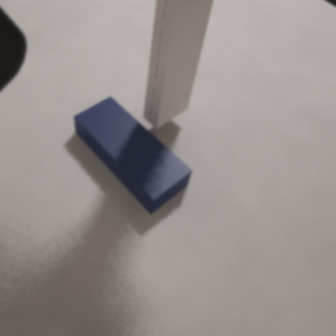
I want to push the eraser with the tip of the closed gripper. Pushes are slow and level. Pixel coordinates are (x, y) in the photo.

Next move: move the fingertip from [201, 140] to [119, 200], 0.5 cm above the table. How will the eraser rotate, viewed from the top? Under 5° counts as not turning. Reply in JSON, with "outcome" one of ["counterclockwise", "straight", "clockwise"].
{"outcome": "clockwise"}
